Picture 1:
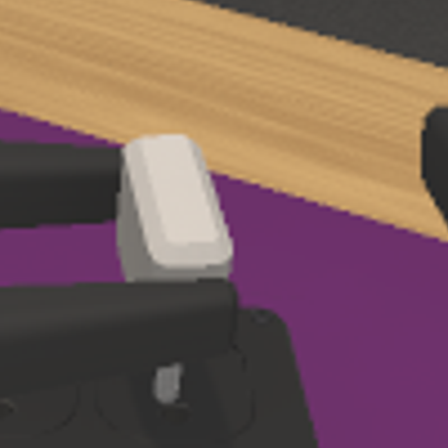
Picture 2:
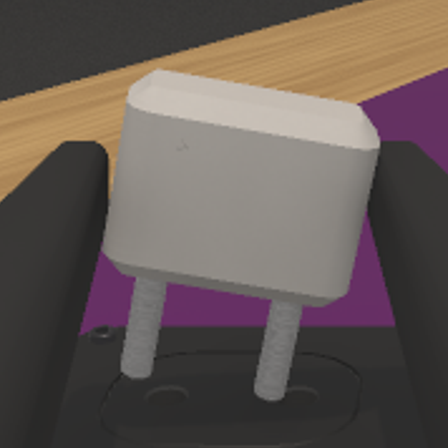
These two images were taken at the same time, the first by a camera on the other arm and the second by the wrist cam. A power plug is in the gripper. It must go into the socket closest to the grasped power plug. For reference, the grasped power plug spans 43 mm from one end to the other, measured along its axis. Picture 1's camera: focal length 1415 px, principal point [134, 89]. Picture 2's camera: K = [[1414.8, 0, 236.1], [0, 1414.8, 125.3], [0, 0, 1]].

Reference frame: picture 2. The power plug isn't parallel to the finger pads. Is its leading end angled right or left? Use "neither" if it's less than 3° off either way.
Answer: Left

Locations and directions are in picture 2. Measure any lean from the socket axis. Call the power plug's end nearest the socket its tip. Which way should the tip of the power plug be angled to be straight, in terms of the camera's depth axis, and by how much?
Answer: Toward the camera, 2°

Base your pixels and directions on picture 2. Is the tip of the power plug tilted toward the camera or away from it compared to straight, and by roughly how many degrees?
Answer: Away from the camera, 2°

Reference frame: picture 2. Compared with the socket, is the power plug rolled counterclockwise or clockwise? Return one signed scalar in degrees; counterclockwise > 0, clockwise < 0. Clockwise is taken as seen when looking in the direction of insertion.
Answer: 8

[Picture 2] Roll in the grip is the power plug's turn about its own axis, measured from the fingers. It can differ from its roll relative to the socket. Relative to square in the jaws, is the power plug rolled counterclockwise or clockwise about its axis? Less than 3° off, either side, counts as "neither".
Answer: neither

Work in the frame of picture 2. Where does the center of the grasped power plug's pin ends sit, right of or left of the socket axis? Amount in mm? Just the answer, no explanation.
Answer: Left, 4.0 mm

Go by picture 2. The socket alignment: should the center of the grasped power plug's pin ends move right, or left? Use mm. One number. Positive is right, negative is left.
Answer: 4.0

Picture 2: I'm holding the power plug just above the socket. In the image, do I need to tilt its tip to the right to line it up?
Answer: Yes

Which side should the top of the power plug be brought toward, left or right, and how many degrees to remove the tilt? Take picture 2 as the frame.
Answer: Left, 14°

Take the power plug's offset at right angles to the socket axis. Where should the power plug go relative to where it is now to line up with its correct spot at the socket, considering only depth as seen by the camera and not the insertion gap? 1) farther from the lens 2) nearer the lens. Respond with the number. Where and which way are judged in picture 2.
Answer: 1

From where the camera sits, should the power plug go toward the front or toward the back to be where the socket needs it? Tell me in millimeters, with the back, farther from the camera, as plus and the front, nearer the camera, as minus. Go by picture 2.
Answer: +2.4 mm
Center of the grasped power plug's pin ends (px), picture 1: [156, 356]
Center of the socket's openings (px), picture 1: [172, 382]
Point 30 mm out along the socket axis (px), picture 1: [184, 243]
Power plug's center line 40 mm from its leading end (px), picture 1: [176, 199]
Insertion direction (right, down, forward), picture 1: [-0.06, 0.92, 0.39]
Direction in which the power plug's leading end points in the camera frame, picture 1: [-0.08, 0.80, 0.60]
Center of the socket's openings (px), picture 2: [231, 396]
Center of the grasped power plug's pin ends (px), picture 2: [201, 384]
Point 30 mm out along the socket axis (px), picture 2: [216, 197]
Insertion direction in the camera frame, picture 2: [0.07, 0.96, 0.27]
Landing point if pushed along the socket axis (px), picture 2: [203, 406]
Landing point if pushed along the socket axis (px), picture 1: [155, 371]
